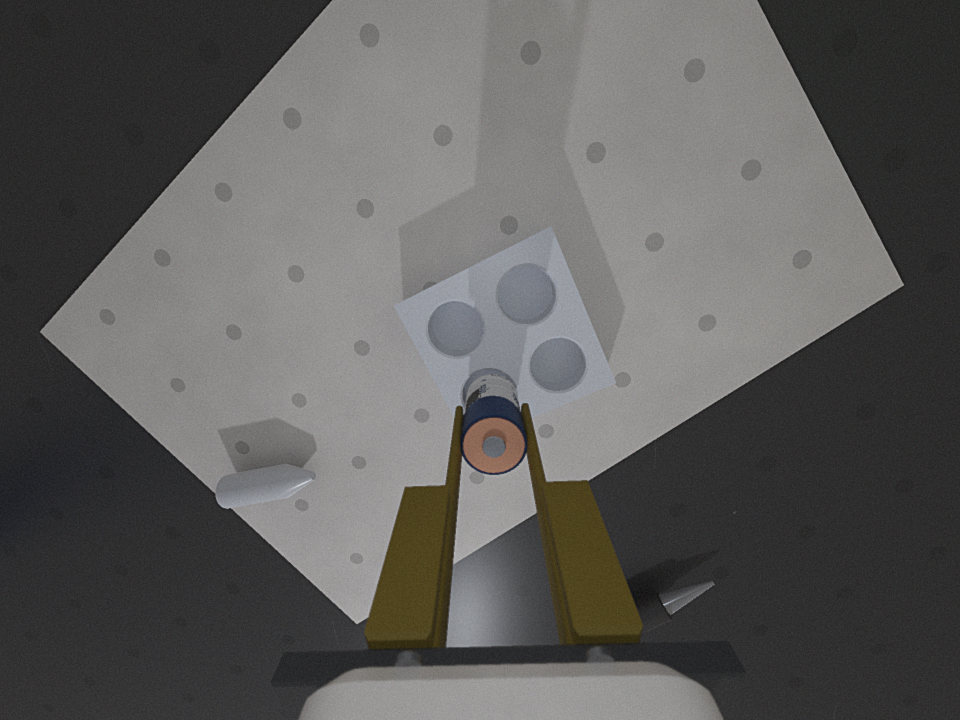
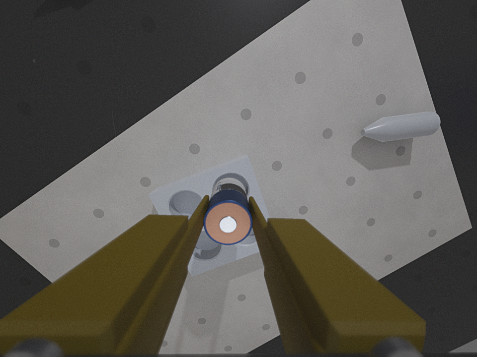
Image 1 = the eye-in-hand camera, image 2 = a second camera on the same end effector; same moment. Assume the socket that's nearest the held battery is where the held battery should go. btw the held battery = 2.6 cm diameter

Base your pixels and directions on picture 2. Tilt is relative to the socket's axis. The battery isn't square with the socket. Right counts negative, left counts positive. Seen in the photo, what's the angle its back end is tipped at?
2°
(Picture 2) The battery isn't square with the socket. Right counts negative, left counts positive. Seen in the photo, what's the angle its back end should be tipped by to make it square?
-2°
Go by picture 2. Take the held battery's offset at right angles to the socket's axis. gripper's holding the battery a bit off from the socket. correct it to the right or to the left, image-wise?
to the right
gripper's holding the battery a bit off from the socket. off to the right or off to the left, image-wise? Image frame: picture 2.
to the left
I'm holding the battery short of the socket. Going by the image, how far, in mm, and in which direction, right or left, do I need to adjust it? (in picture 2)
1.6 mm, right
